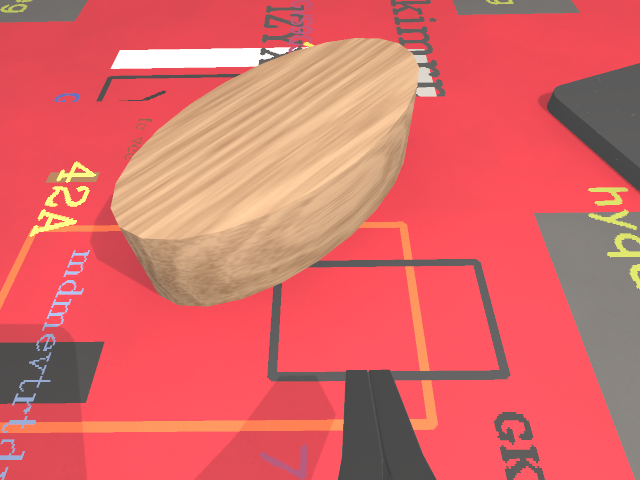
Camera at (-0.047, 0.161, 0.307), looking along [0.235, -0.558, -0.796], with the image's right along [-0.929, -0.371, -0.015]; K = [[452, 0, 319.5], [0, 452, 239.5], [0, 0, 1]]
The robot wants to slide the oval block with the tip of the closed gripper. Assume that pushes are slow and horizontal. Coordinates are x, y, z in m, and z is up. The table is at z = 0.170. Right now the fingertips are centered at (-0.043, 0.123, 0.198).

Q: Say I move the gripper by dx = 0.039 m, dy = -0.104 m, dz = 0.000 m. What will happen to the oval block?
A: It slides, and turns counterclockwise by about 25° (seen from above).

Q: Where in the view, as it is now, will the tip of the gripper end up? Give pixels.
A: (355, 107)

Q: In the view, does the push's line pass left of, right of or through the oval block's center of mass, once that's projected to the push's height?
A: Right of it
